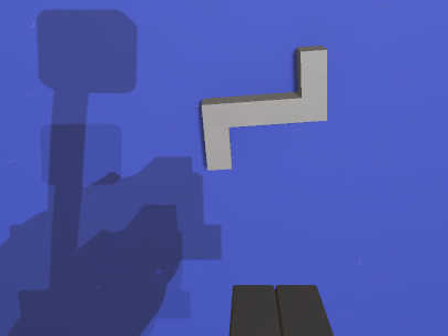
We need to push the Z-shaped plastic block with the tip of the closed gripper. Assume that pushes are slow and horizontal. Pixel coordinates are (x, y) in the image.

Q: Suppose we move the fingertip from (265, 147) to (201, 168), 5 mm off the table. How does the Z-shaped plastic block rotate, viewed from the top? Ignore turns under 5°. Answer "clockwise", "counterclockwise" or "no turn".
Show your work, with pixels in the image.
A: In the image, it goes mostly left.
The center of mass is at (263, 109).
The push's line passes below the center of mass.
Pushing left, below the center of mass, turns it clockwise.
Answer: clockwise
